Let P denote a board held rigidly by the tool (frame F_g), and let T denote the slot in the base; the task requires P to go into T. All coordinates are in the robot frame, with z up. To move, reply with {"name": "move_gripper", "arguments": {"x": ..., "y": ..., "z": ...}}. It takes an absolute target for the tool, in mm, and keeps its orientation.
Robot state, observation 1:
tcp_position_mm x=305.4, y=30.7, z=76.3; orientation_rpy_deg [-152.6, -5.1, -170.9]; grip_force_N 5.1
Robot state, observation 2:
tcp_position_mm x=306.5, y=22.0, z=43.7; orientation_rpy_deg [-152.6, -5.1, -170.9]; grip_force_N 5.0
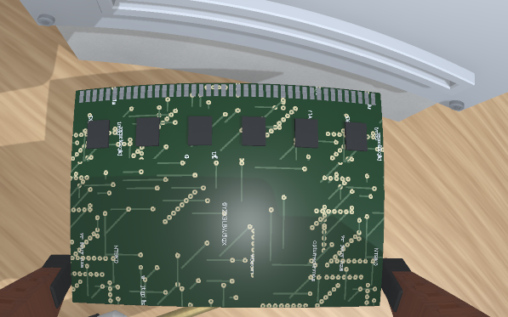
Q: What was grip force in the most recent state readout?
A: 5.0 N
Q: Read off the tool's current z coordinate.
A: 43.7 mm
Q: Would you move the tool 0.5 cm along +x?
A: {"name": "move_gripper", "arguments": {"x": 311.5, "y": 22.0, "z": 43.7}}
